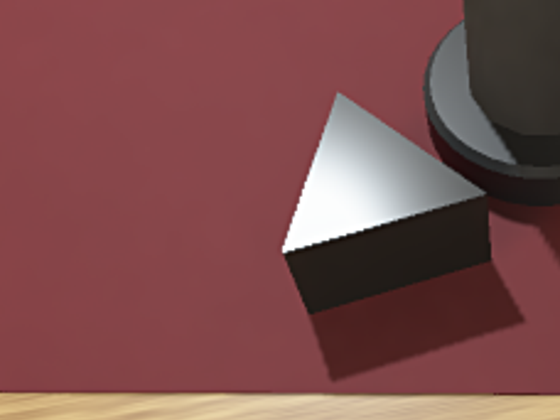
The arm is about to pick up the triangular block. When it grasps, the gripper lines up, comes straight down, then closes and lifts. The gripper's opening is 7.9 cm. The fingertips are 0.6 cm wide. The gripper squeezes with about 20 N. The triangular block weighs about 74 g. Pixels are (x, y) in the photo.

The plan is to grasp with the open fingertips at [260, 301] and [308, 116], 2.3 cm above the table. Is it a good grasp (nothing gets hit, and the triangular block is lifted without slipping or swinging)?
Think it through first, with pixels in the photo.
Way in: clear.
Between the pads: nothing. They close 0.7 cm to the side of it.
Answer: No
